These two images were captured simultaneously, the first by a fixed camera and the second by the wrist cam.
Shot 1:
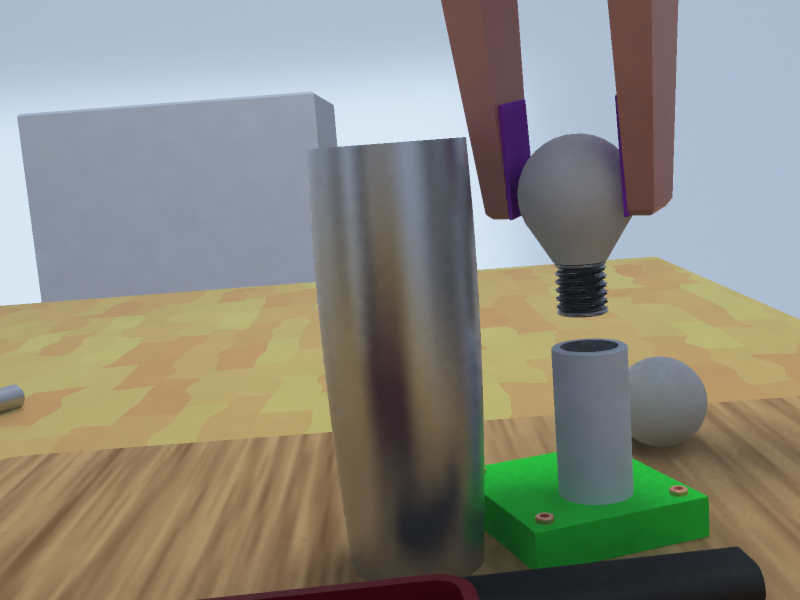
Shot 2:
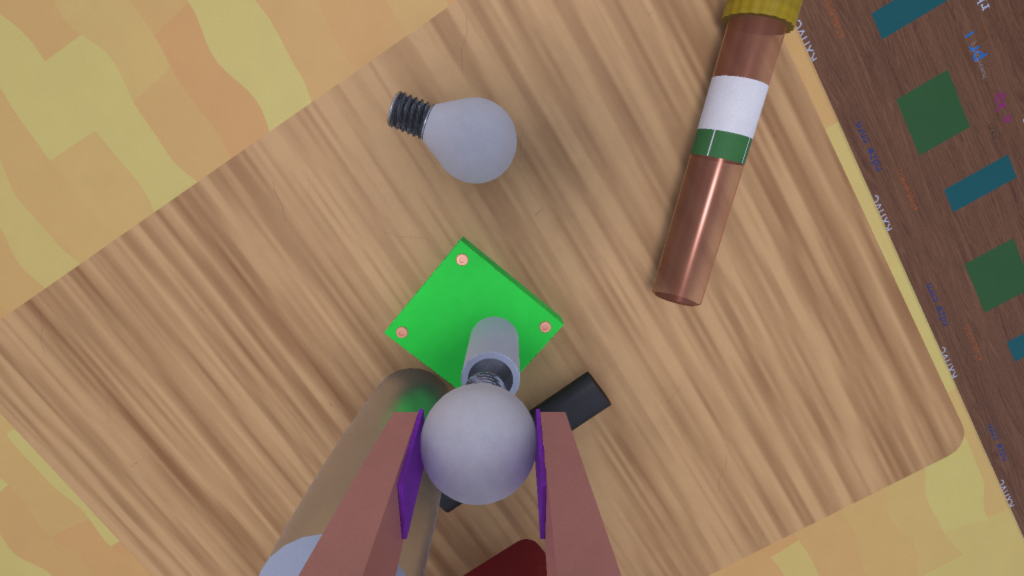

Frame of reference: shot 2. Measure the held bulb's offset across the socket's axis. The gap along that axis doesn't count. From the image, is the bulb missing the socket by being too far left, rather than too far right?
Yes
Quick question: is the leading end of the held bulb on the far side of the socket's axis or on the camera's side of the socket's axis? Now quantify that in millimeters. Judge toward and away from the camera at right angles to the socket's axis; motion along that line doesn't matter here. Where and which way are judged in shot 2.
Far side, 0.2 mm
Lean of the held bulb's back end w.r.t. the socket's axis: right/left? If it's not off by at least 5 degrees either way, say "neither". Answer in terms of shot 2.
neither
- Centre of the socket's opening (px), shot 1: (589, 345)
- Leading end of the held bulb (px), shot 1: (582, 313)
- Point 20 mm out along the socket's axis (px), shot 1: (585, 272)
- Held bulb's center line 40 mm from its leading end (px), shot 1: (575, 162)
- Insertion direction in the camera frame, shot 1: [0.08, 0.99, 0.15]
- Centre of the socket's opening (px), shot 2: (490, 379)
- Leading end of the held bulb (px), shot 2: (485, 390)
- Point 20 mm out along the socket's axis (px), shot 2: (487, 406)
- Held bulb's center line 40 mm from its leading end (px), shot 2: (477, 458)
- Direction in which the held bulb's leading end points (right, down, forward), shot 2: [0.00, -0.24, 0.97]
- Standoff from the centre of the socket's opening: 8.9 mm
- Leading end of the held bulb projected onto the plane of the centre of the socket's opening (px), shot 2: (486, 379)
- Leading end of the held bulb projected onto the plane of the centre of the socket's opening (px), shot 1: (584, 345)
